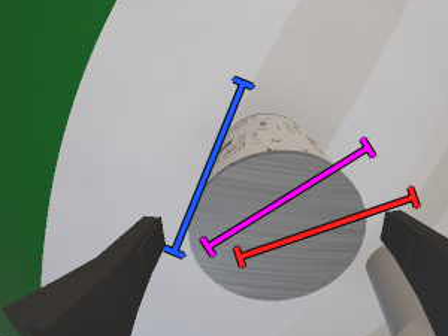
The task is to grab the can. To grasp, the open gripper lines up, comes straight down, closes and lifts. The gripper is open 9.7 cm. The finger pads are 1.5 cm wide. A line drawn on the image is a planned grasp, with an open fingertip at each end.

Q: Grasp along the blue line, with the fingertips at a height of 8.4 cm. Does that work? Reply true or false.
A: false
